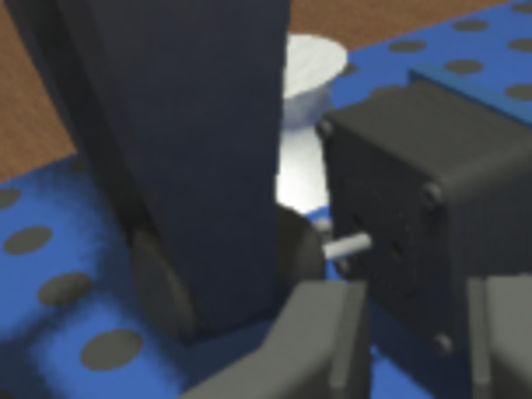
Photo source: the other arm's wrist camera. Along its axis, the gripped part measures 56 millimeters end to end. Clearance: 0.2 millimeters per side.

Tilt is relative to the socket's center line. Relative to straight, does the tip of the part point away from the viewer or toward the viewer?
away
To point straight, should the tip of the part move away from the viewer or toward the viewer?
toward
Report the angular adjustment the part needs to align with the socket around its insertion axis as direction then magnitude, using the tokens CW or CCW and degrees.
CW 10
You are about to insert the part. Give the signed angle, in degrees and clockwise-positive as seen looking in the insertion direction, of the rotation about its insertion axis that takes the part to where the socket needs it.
+10°
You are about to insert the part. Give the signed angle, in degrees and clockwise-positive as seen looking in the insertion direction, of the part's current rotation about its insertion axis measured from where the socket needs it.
-10°
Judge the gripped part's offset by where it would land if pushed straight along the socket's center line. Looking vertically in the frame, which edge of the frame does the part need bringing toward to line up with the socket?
The bottom edge
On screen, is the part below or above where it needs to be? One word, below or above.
above
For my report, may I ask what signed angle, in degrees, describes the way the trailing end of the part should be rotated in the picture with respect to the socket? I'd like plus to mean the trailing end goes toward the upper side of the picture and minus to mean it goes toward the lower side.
-6°
